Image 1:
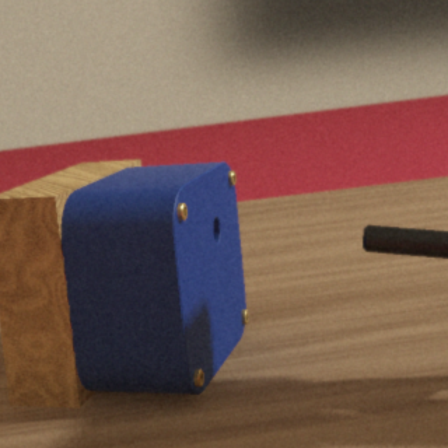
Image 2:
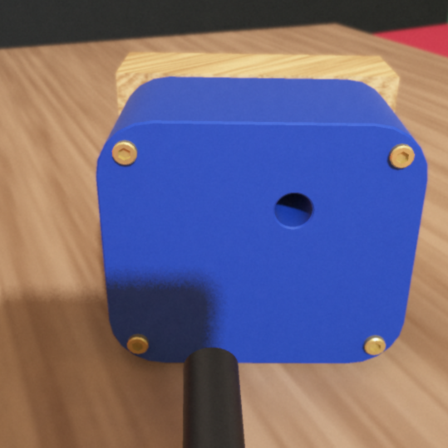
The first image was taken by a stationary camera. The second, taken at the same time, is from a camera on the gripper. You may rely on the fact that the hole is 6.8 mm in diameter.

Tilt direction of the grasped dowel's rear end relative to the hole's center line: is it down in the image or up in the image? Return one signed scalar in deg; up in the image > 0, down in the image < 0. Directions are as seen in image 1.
-6
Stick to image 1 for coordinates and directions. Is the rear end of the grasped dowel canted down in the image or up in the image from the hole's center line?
Down
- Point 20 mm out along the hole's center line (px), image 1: (291, 227)
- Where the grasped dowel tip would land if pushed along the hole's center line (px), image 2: (217, 210)
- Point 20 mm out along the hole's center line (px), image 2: (305, 271)
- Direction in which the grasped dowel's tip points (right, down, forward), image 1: [-0.96, -0.06, 0.26]
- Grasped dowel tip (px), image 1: (363, 238)
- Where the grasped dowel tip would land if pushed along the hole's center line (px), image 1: (203, 242)
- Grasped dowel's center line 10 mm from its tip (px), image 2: (213, 432)
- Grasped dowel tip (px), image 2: (210, 360)
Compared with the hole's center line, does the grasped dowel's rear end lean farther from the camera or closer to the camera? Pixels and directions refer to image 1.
Farther
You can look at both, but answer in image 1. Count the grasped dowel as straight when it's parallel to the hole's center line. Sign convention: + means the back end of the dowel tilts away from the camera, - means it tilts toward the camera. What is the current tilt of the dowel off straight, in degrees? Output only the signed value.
+5
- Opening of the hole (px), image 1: (217, 230)
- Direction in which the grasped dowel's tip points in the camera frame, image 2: [-0.07, -0.55, 0.83]
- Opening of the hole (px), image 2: (293, 211)
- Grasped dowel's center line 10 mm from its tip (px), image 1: (406, 241)
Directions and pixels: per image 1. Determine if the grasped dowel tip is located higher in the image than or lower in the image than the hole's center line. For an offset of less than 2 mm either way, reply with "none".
Lower
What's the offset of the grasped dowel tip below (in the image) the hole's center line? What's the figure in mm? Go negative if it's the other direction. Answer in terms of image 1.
3.0
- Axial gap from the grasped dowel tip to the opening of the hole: 40.0 mm
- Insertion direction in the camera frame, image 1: [-0.94, 0.06, 0.33]
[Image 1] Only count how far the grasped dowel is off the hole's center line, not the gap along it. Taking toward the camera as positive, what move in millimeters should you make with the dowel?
-13.3 mm
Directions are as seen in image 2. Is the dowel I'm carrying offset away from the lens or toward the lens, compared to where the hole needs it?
It's offset toward the lens.
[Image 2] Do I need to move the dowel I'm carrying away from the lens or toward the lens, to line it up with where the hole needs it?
I need to move it away from the lens.
